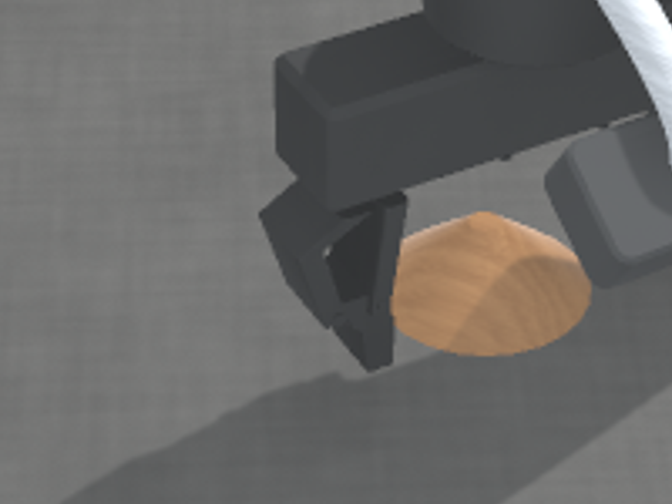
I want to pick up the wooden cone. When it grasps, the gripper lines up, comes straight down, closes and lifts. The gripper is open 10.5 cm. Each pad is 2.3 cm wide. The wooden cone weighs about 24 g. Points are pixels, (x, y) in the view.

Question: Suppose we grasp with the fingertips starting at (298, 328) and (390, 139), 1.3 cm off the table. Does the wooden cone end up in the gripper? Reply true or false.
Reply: false
